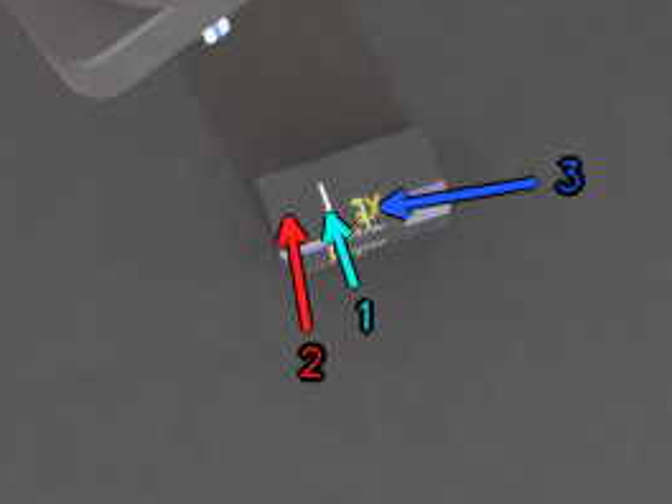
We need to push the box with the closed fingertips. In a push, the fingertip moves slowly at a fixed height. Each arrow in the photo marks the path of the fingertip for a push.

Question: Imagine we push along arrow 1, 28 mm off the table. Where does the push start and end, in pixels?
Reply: From (353, 283) to (330, 217)

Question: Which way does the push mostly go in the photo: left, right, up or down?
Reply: up

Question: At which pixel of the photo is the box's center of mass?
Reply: (355, 203)

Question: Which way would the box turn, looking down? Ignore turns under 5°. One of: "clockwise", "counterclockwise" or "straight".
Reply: clockwise
